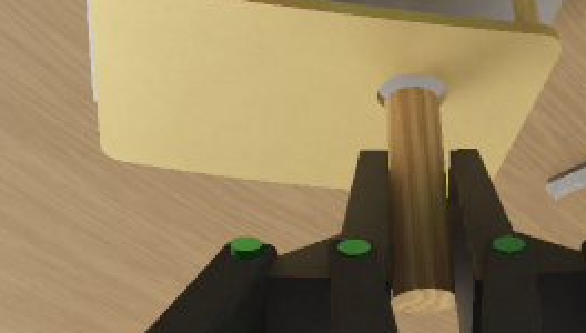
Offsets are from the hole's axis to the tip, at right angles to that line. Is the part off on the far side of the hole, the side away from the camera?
Yes
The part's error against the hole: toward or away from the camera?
Away
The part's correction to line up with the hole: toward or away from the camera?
Toward
